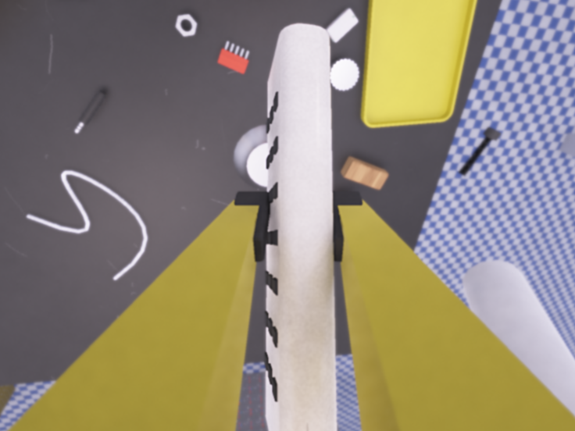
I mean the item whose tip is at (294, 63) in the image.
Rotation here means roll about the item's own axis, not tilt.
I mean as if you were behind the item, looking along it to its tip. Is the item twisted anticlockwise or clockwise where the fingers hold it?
Clockwise
